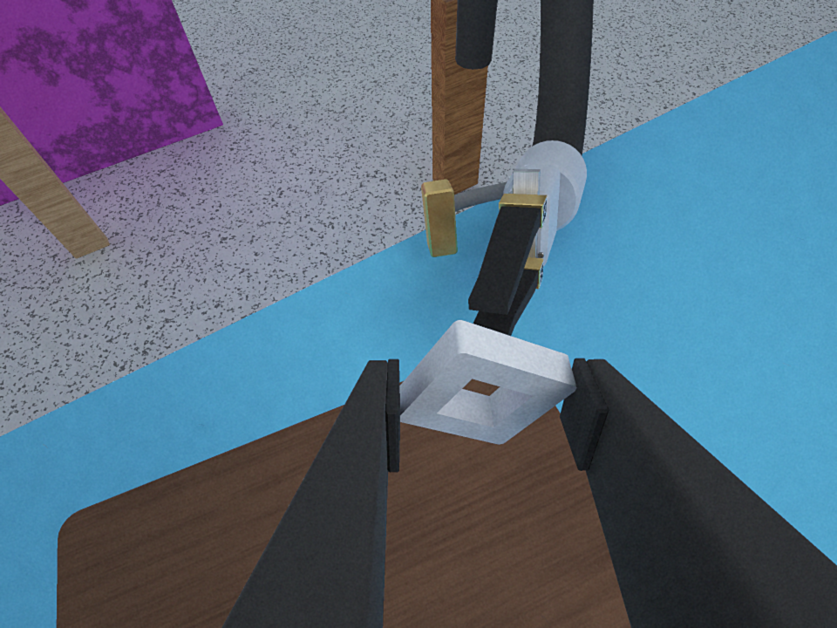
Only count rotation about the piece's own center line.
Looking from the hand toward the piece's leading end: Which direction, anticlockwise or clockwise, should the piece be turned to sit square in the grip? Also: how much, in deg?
26° anticlockwise
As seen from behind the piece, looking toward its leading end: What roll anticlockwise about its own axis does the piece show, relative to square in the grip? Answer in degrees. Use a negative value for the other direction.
-26
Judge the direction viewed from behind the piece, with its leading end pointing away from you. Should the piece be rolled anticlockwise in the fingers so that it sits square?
Yes
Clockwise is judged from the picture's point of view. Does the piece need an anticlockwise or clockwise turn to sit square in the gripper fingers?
Anticlockwise
